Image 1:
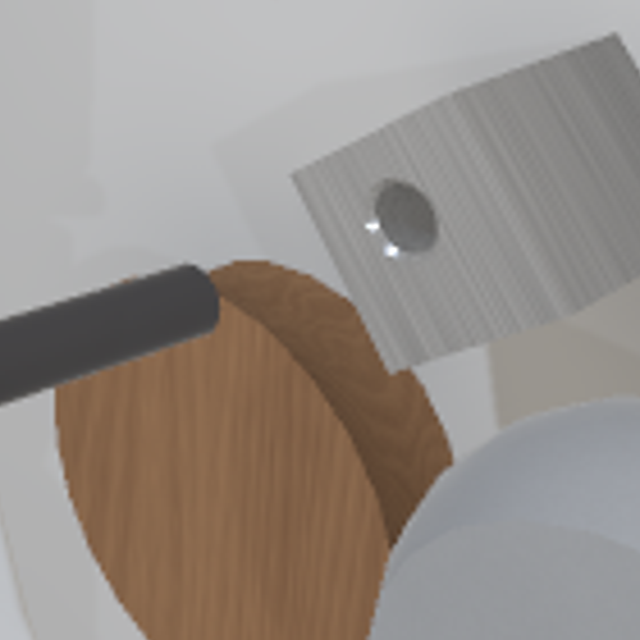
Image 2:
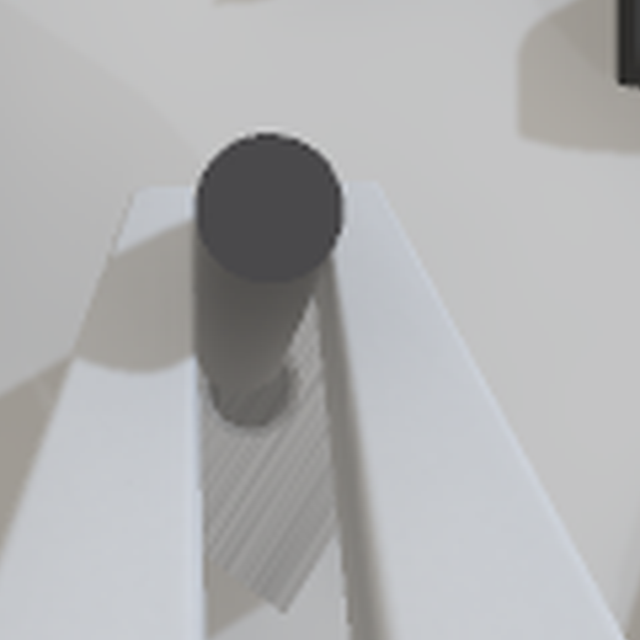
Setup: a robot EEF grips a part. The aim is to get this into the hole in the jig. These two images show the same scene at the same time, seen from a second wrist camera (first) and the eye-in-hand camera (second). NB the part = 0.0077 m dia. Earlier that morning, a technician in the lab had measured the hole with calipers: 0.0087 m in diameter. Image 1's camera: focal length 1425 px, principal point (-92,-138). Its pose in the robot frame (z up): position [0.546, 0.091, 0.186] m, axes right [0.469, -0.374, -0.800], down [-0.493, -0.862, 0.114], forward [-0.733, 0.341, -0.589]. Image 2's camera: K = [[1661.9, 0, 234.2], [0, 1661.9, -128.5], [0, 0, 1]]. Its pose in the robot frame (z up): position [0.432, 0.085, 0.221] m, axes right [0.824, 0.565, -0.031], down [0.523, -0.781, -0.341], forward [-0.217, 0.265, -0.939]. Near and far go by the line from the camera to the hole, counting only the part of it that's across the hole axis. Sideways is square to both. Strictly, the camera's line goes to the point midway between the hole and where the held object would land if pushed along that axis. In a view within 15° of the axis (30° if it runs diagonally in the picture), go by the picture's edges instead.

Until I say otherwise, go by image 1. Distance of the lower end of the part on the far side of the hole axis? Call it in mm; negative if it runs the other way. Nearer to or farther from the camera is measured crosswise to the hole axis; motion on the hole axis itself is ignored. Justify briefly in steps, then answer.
Tip at (193,299), hole at (401,220)
Gap along the axis ≈ 36.1 mm
Pushed straight in, it lands at (392,213)
Its miss has a component of 4.9 px further from the camera
Scale that way ≈ 6.33 px/mm
Offset = 4.9 / 6.33 = 0.8 mm
So: 0.8
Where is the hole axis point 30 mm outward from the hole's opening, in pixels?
(240,291)
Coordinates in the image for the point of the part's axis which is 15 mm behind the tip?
(92,332)
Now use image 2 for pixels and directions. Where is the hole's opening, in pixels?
(249,384)
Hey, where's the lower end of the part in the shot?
(240,345)
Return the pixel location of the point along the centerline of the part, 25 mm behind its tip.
(249,303)
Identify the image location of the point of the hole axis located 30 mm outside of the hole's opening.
(242,366)
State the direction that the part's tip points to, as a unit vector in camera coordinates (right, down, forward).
[-0.02, 0.38, 0.92]
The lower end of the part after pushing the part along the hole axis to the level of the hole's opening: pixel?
(249,370)
